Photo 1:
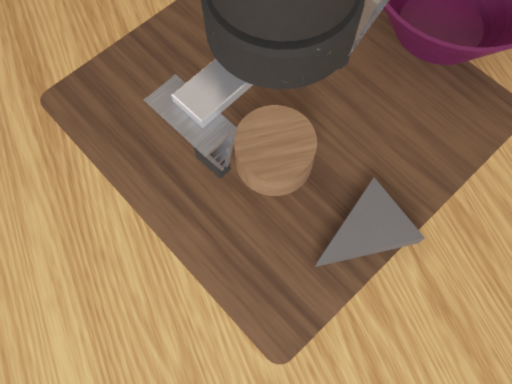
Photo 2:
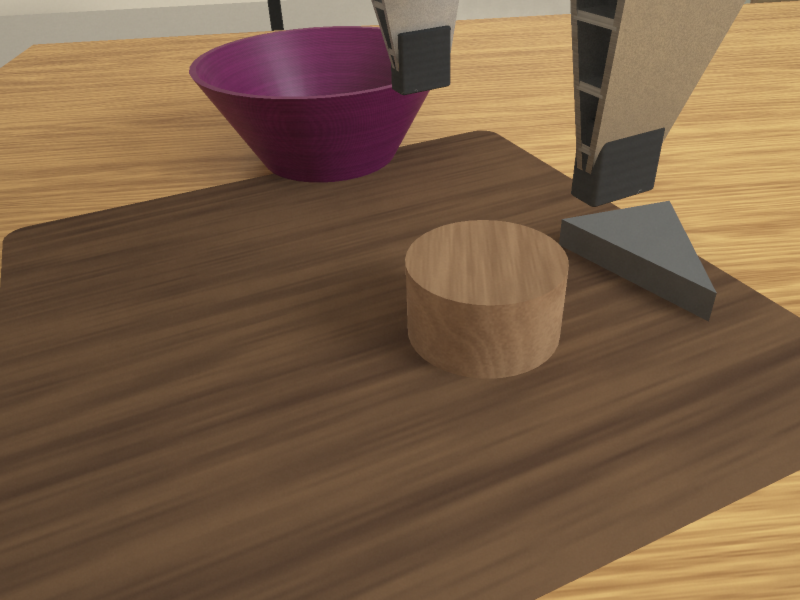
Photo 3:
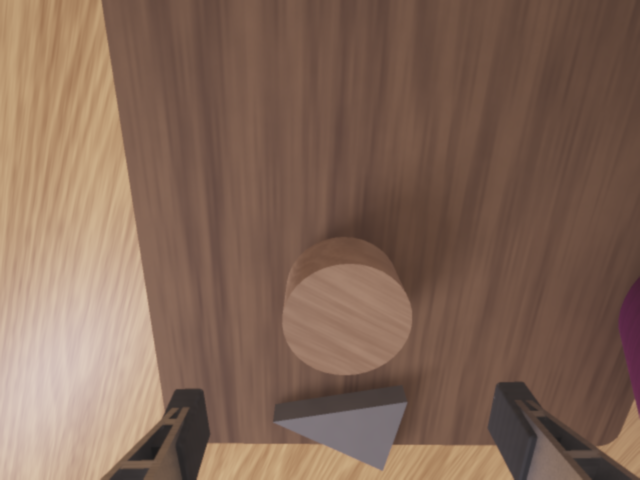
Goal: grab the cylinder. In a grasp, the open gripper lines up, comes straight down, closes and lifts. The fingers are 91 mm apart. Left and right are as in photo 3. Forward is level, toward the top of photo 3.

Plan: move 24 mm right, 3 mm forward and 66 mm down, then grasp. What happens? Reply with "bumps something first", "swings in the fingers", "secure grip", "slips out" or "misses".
bumps something first

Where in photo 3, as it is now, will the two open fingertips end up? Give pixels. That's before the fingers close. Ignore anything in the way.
(292, 298) and (482, 295)

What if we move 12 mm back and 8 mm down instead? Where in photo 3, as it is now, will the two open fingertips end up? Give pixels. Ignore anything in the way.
(217, 419) and (475, 413)

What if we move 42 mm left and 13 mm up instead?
(49, 451) and (367, 443)
